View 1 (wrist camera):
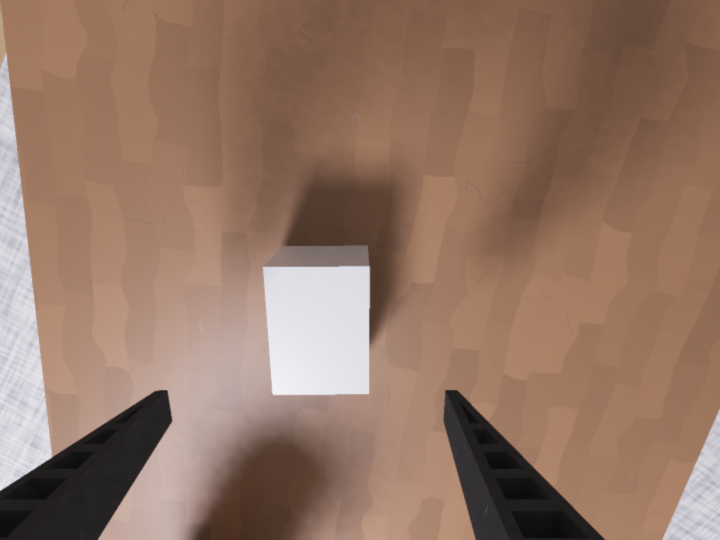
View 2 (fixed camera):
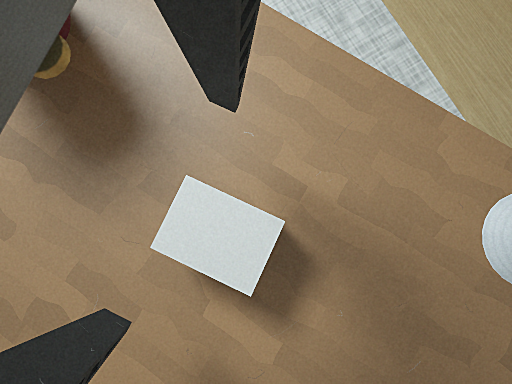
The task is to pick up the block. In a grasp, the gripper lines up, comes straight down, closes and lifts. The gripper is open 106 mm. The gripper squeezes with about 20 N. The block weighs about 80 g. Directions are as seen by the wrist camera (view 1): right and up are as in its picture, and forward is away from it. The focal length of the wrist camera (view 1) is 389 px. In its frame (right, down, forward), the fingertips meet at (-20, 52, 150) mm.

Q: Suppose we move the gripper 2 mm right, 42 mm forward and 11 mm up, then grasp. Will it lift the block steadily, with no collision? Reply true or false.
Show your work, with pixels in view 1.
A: Open fingertips: (215, 354) and (430, 353)
Their height above the table: 10 mm
Way in: clear.
The fingers overlap it by 28 mm from their tips.
Width at the pads: 41 mm
Once gripped, the pads press on it head-on.
Weight: about 80 g
Center of mass: (323, 315), 26 mm horizontally from the middle of where it's gripped
The pads can hold that.
Answer: true

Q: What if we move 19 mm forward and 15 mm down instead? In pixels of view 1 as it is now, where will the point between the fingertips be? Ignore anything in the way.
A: (312, 425)

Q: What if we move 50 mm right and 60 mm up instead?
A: (436, 251)
